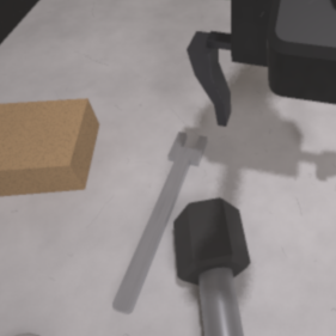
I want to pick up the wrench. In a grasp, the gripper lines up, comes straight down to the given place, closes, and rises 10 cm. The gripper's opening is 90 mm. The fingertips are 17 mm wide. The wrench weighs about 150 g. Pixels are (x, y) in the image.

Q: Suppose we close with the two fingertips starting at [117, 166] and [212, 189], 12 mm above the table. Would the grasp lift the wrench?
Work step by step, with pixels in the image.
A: Way in: clear.
Between the pads: nothing. They close 4 mm short of it.
Answer: No.
